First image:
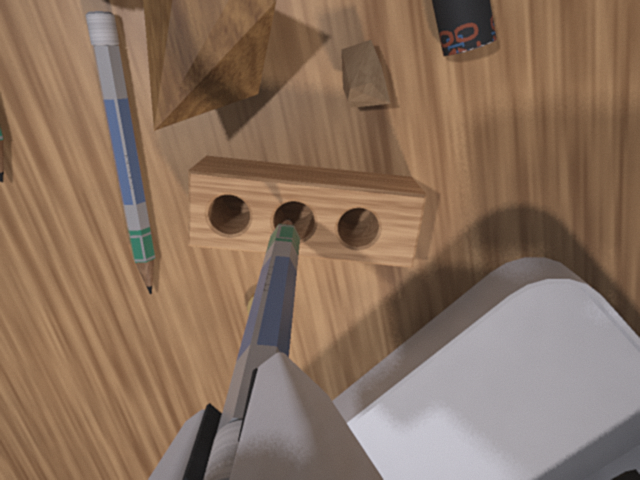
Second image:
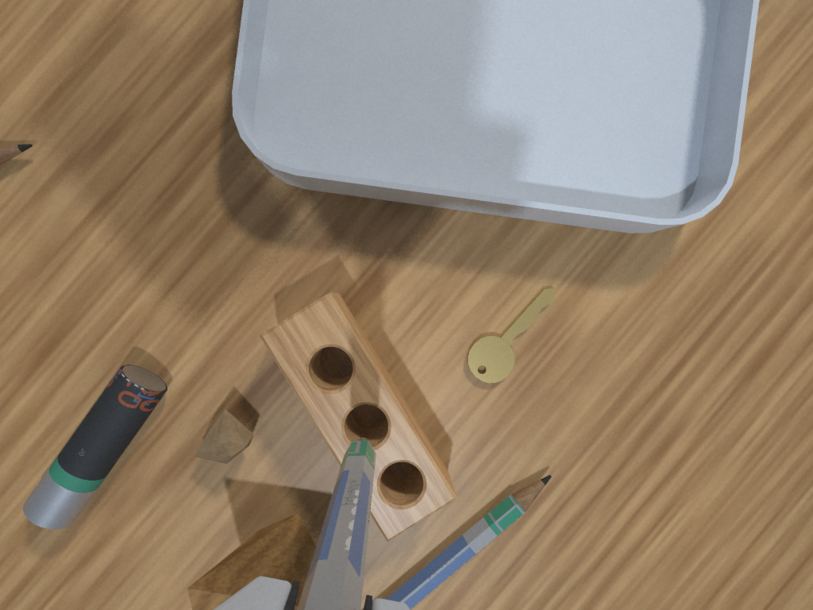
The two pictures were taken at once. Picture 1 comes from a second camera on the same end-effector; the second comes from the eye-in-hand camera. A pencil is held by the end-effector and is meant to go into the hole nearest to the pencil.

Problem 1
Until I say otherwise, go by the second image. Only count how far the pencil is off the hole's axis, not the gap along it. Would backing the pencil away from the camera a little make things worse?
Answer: Yes
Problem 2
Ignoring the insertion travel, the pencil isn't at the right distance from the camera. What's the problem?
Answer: It's too far from the camera.
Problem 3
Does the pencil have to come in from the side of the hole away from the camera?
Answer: Yes
